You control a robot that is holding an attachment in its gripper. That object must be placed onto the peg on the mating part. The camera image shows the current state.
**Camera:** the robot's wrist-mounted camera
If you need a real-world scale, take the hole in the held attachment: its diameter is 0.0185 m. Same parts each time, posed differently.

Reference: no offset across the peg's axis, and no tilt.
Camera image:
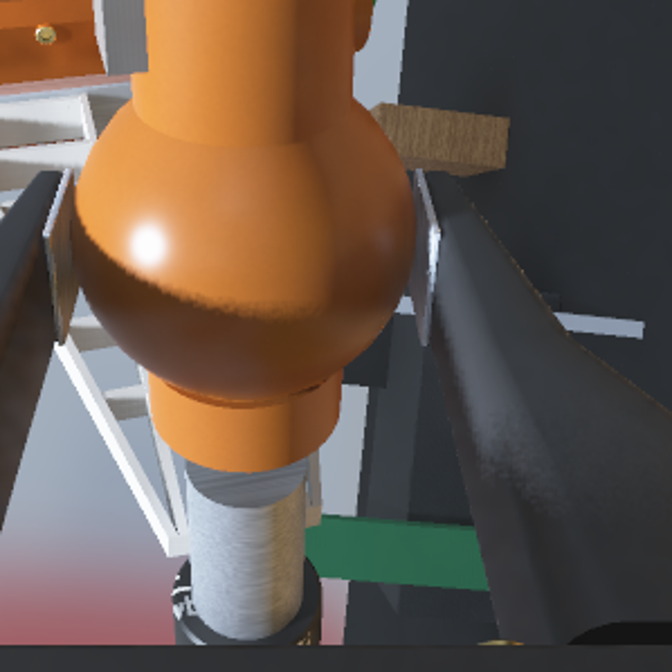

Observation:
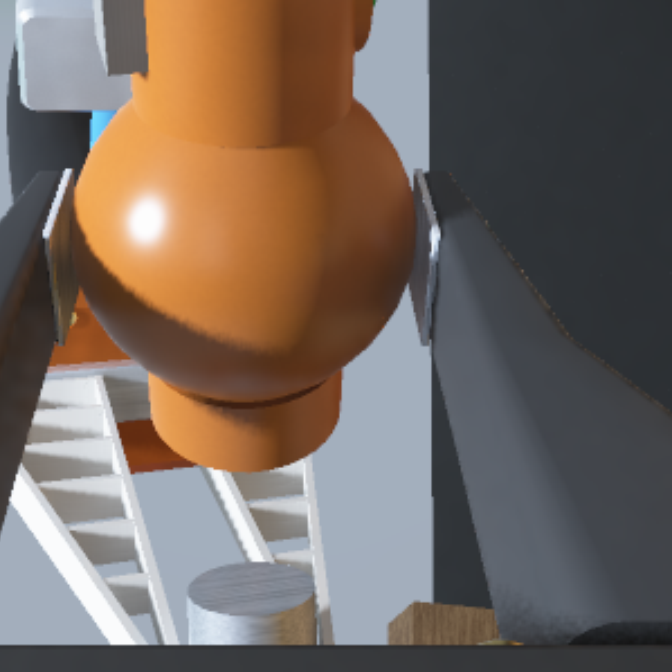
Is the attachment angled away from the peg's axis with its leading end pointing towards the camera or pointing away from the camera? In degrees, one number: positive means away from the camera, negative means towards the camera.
+29
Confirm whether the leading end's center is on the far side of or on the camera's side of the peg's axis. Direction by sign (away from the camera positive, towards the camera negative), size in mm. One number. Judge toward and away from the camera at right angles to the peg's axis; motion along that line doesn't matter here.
+2.2
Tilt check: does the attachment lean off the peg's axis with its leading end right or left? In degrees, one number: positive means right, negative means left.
-1
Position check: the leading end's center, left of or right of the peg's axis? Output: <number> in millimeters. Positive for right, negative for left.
+0.2
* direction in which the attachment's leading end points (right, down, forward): [0.00, 0.86, 0.51]

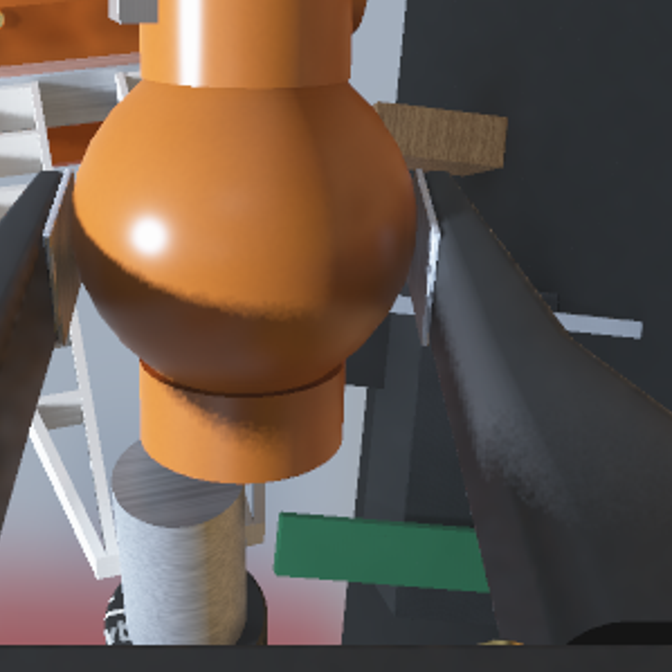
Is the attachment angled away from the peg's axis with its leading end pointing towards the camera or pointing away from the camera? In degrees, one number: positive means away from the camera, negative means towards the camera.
-17
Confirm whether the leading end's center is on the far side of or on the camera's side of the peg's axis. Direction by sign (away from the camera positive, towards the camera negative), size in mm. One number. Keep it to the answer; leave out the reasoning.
+1.0
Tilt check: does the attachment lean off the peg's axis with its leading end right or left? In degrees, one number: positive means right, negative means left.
-2
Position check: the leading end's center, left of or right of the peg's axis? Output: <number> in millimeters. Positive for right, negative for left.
+8.9
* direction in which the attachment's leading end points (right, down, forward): [-0.01, 0.97, 0.23]

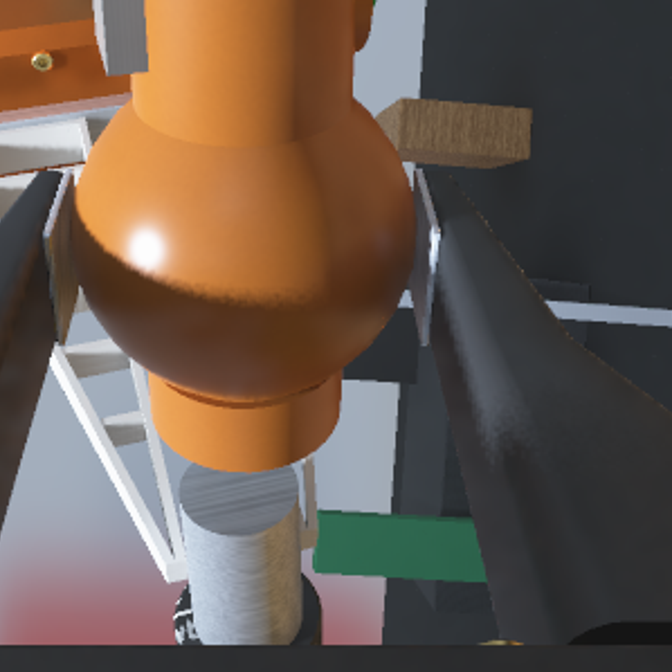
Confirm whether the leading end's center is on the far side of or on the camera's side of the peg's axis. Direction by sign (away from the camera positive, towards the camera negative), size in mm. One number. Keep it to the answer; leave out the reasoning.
+0.6
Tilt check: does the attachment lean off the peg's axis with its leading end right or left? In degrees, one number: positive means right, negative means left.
-2
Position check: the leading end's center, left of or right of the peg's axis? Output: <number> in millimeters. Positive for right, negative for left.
+1.9
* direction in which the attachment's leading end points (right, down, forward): [0.00, 0.86, 0.51]

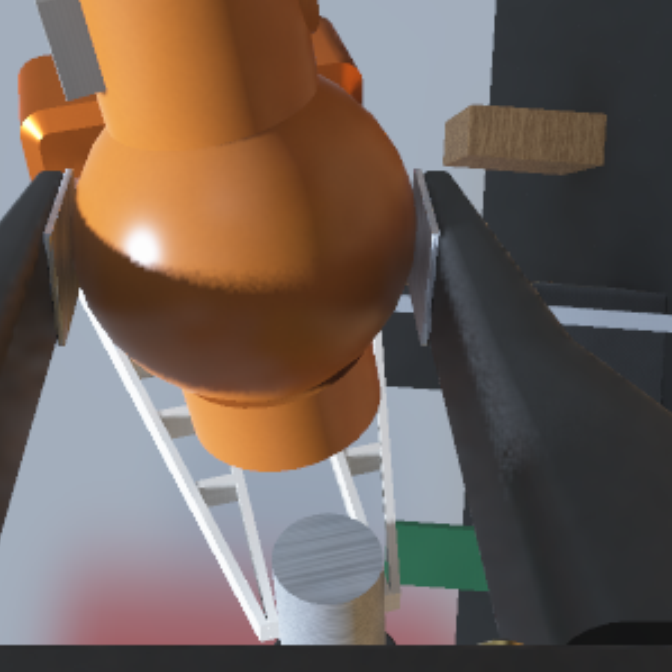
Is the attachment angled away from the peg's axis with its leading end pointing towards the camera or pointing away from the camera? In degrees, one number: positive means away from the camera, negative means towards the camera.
-1
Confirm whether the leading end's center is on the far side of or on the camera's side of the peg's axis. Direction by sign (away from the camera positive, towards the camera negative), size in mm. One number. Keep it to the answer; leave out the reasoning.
-2.2
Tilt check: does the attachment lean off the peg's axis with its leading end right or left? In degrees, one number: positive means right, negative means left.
+7
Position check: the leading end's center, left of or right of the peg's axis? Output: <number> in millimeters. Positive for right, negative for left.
-4.3
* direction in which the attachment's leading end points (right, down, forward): [0.20, 0.85, 0.49]

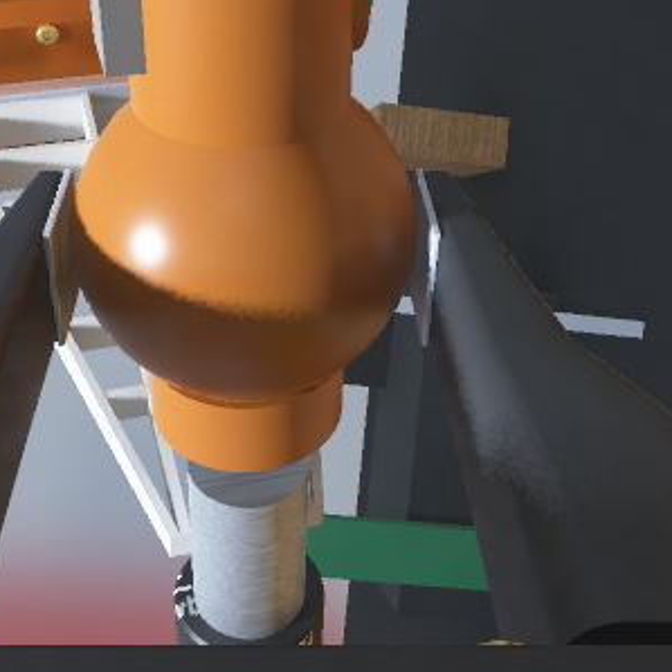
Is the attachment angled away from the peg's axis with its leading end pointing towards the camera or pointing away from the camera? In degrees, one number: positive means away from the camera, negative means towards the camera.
0
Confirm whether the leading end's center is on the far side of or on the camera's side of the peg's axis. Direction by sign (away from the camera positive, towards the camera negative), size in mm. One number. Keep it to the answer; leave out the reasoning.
0.0
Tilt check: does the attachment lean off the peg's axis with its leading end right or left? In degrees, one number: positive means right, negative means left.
0
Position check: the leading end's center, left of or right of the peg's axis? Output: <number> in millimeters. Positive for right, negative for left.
0.0
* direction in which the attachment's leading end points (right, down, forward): [0.01, 0.86, 0.51]

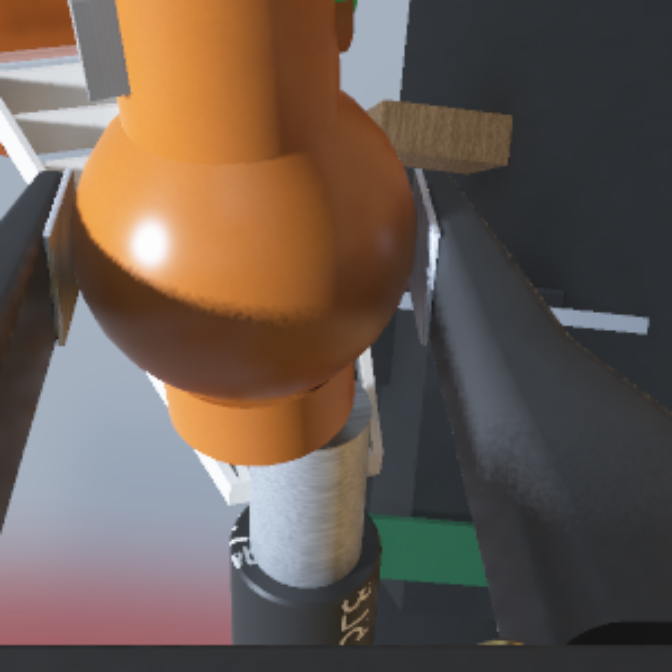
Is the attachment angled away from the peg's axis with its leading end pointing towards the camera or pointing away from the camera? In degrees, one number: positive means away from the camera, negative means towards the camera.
+4
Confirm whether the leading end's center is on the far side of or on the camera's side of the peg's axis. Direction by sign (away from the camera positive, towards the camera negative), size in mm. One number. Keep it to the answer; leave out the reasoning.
-1.3
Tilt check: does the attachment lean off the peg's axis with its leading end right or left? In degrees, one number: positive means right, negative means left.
+4
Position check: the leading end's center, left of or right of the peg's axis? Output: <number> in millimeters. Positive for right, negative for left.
-7.3
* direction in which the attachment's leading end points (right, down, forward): [0.07, 0.82, 0.57]

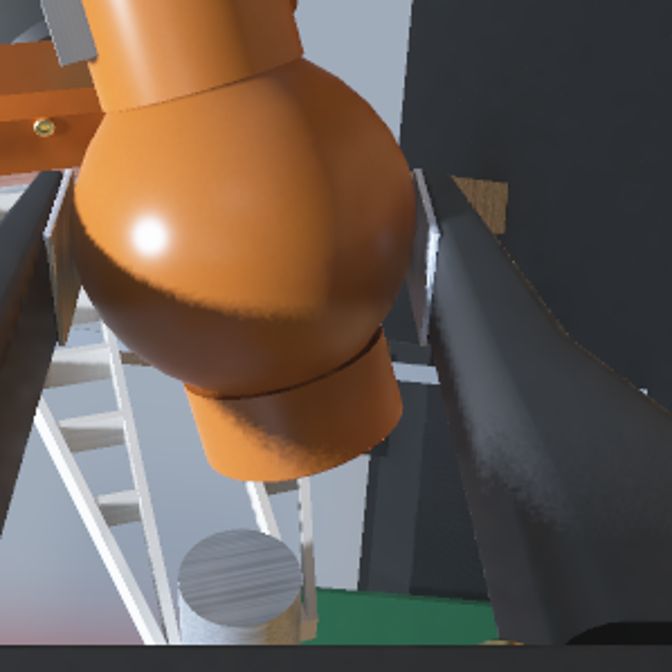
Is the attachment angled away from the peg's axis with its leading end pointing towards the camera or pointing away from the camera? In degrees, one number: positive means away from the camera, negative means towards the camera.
-15
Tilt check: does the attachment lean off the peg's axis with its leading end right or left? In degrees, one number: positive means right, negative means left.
+16
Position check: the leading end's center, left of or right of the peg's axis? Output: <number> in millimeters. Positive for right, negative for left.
+9.0
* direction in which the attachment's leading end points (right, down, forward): [0.27, 0.94, 0.20]
